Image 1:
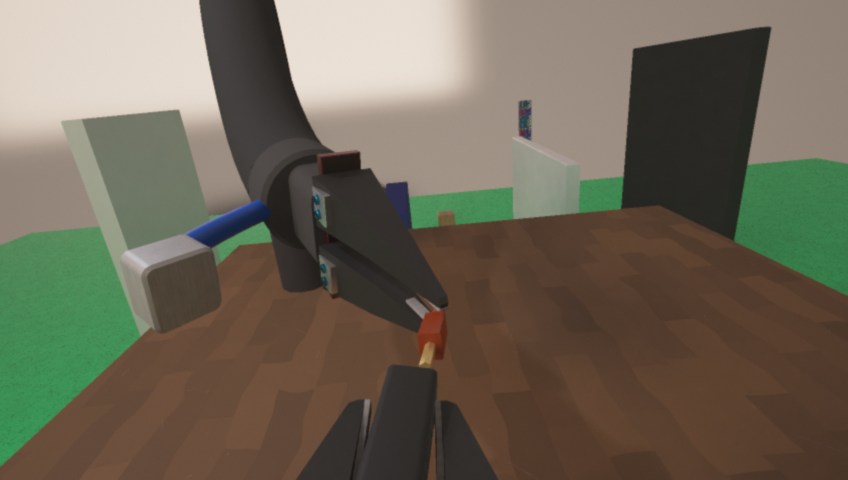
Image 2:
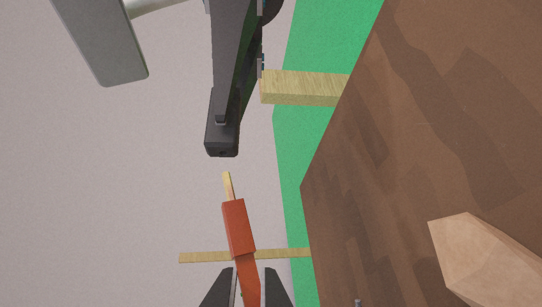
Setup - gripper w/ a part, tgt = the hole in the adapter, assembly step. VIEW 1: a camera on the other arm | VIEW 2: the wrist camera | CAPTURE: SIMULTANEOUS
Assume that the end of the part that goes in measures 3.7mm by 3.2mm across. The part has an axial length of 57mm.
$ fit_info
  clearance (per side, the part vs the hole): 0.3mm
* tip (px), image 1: (425, 367)
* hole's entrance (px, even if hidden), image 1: (416, 386)
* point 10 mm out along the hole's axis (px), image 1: (421, 360)
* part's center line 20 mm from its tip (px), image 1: (432, 339)
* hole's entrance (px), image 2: (223, 153)
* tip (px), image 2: (225, 172)
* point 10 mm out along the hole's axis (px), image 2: (221, 173)
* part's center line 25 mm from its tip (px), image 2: (237, 228)
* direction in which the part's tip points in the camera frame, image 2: [-0.27, -0.85, 0.45]
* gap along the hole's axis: 9 mm
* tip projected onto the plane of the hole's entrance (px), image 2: (227, 154)
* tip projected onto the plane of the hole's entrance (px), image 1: (421, 391)
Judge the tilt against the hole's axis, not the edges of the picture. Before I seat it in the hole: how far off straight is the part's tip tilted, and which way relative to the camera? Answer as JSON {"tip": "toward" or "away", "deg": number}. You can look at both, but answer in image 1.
{"tip": "toward", "deg": 16}
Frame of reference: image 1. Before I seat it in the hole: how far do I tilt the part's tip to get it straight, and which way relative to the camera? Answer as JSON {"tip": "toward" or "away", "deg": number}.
{"tip": "away", "deg": 16}
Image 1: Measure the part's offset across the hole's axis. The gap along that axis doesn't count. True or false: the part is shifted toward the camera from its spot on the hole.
False
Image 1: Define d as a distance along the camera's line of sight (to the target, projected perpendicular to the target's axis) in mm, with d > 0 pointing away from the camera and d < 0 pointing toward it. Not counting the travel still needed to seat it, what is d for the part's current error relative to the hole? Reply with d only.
1
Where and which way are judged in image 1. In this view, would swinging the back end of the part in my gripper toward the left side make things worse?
No
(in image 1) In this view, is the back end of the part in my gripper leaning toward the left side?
No
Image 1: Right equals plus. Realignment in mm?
-1 mm
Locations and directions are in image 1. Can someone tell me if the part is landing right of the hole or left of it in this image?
It's landing right of it.
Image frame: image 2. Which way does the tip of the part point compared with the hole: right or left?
Left
